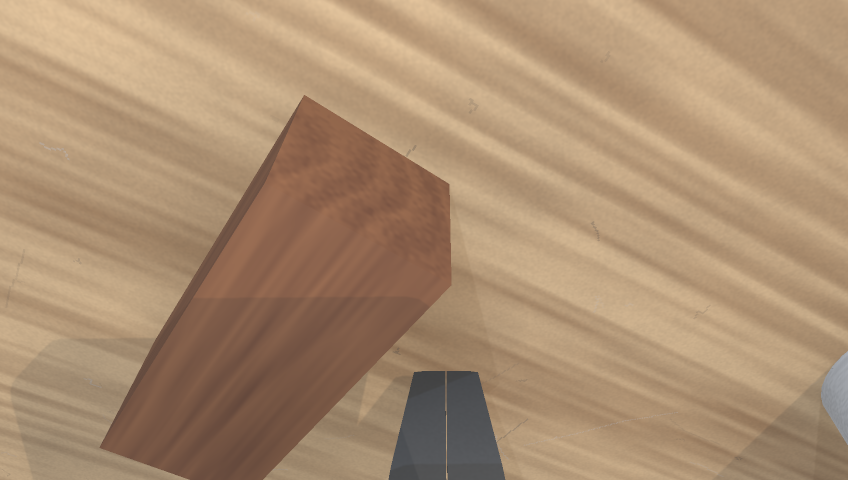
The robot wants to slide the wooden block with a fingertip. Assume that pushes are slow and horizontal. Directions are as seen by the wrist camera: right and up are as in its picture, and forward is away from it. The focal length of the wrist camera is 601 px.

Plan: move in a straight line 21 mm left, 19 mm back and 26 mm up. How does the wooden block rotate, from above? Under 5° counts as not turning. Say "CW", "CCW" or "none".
CCW
